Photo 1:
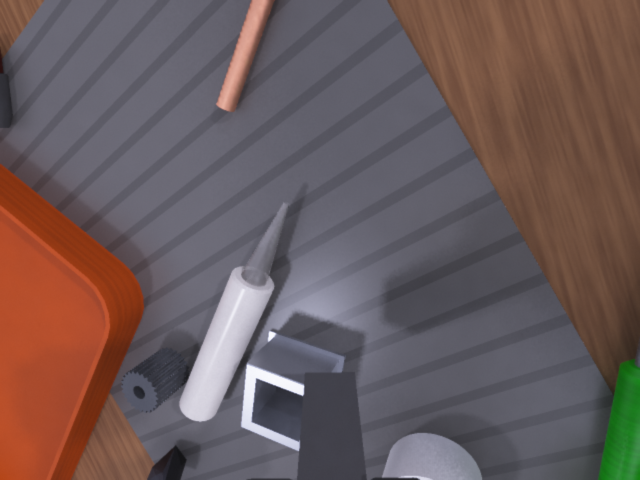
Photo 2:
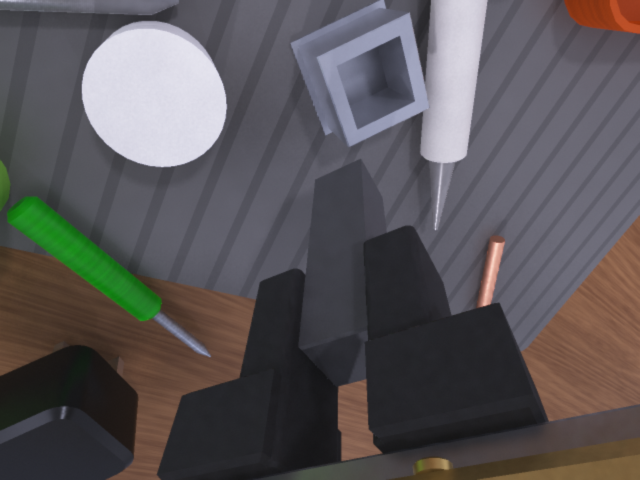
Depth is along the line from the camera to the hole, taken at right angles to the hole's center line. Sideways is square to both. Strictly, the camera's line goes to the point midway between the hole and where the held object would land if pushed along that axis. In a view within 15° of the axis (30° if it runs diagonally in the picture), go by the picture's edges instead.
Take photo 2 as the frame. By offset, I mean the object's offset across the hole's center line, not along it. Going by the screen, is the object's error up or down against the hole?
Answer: The error is down on the screen.
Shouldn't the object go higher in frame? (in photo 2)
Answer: Yes
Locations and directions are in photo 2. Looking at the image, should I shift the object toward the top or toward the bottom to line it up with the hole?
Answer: Shift it toward the top of the image.
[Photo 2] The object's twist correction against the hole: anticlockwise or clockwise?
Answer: The twist correction is clockwise.
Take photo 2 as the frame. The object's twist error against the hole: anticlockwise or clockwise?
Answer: The twist error is anticlockwise.
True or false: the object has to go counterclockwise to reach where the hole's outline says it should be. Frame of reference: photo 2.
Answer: False.
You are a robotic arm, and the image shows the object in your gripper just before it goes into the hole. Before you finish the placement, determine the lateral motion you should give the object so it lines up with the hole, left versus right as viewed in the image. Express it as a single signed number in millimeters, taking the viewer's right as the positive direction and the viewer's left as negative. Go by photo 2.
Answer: +11.4 mm
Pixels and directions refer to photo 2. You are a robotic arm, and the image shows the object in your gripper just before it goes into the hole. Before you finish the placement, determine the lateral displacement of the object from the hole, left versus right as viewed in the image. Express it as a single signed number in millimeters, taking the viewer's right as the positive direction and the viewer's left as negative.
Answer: -11.4 mm
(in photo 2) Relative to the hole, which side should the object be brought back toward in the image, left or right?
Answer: Right
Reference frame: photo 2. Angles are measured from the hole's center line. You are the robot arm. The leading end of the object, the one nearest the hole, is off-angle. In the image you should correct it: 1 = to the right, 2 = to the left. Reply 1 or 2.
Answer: 2
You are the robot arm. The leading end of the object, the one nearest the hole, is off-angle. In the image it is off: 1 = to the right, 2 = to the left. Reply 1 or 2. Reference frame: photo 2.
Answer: 1
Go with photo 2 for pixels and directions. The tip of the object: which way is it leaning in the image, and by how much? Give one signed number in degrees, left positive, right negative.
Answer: -19°
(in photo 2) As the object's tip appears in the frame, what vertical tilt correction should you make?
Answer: Tip tilted down
